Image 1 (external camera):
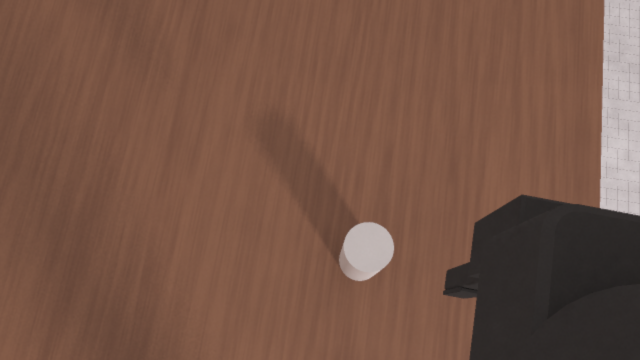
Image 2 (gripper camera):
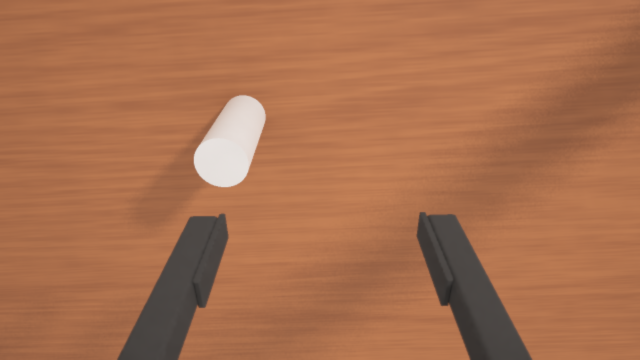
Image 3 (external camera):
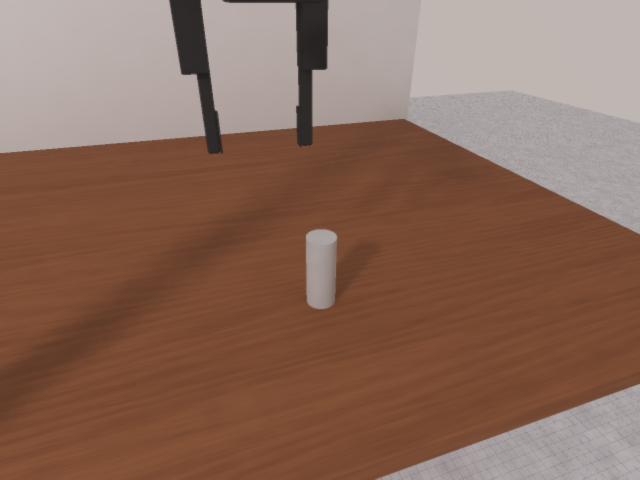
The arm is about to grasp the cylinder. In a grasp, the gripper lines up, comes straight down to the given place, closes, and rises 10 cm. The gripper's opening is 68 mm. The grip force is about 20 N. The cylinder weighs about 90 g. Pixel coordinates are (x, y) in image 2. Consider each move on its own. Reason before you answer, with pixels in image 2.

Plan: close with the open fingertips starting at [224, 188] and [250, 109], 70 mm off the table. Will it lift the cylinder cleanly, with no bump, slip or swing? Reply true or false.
Way in: clear.
The fingers overlap it by 24 mm from their tips.
Width at the pads: 36 mm
Once gripped, the pads press on it about 5° from head-on.
Weight: about 90 g
Center of mass: [234, 136], 6 mm horizontally from the middle of where it's gripped
The pads can hold that.
Answer: true

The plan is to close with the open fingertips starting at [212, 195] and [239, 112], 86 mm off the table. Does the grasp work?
Way in: clear.
The fingers overlap it by 8 mm from their tips.
Width at the pads: 35 mm
Once gripped, the pads press on it head-on.
Weight: about 90 g
Center of mass: [234, 136], 1 mm horizontally from the middle of where it's gripped
The pads can hold that.
Answer: Yes.

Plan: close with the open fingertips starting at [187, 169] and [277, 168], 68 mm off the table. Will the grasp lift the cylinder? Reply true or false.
Way in: clear.
The fingers overlap it by 27 mm from their tips.
They meet a corner or a slope.
That's too steep for friction to hold.
Answer: false

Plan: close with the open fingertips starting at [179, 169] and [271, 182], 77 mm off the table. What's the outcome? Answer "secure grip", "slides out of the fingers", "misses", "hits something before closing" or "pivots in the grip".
Way in: clear.
The fingers overlap it by 18 mm from their tips.
They meet a corner or a slope.
That's too steep for friction to hold.
Answer: slides out of the fingers

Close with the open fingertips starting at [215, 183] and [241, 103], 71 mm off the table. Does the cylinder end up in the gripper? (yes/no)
Way in: clear.
The fingers overlap it by 24 mm from their tips.
Width at the pads: 36 mm
Once gripped, the pads press on it head-on.
Weight: about 90 g
Center of mass: [234, 136], 1 mm horizontally from the middle of where it's gripped
The pads can hold that.
Answer: yes
